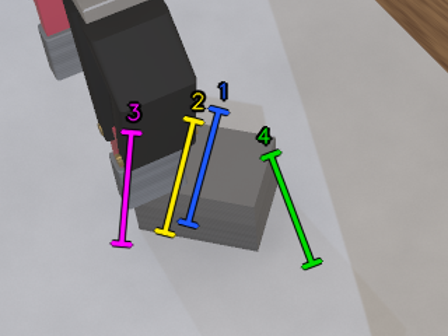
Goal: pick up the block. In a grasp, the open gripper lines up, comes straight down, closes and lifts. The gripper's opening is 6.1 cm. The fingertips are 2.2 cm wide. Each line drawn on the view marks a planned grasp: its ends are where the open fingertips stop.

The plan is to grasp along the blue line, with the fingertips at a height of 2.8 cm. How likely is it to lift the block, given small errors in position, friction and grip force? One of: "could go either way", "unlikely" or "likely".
likely
